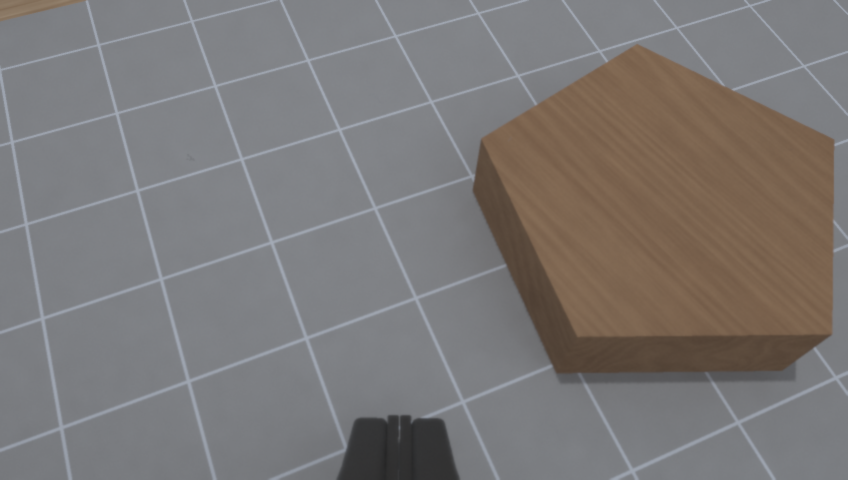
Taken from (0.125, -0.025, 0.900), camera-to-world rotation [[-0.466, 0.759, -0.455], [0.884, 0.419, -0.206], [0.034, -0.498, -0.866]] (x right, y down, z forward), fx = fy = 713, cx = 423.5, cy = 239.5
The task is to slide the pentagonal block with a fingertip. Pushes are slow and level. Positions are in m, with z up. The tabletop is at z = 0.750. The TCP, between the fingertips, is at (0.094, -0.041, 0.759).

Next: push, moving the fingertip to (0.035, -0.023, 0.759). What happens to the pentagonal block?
It slides along with almost no turn.
